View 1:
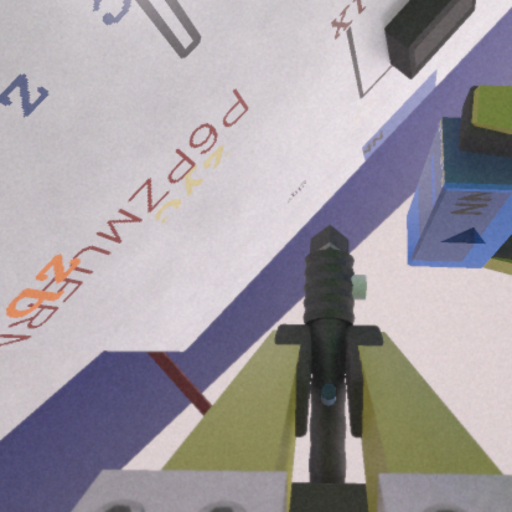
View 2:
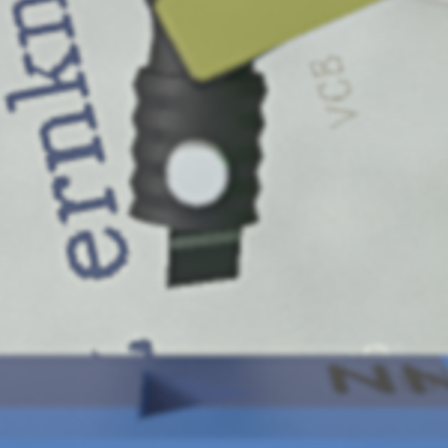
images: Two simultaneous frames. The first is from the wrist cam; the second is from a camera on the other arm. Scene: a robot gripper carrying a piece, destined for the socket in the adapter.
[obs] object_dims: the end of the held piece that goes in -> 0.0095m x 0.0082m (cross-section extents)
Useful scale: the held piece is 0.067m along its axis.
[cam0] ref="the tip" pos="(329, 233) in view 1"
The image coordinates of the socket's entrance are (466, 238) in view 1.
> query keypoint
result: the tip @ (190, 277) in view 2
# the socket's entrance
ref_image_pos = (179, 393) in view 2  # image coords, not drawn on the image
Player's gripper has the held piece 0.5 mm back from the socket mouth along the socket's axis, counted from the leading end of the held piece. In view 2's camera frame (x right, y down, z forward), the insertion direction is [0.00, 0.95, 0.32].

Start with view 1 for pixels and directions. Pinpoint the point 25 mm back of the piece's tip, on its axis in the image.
(328, 334)

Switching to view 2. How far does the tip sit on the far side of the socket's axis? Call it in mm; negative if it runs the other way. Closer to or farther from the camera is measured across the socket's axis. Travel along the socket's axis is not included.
33.3

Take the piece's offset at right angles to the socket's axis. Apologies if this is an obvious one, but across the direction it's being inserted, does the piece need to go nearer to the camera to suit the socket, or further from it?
nearer

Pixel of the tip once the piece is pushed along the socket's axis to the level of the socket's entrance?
(190, 282)

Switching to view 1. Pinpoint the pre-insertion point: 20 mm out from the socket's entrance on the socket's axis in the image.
(470, 318)

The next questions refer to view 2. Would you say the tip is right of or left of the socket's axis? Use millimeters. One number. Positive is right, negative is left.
1.1

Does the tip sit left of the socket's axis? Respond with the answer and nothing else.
No

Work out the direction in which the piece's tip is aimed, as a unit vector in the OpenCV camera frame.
[-0.05, 0.94, 0.34]

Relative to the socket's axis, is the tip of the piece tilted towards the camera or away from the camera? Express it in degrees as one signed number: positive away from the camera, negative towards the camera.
1

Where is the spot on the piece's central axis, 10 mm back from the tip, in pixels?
(195, 190)

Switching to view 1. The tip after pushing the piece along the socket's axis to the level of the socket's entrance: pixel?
(329, 231)

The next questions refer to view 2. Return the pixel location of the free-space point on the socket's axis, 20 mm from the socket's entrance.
(178, 166)

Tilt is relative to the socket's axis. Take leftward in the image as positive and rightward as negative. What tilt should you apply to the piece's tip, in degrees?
-3°

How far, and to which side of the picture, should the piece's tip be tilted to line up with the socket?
3° to the right
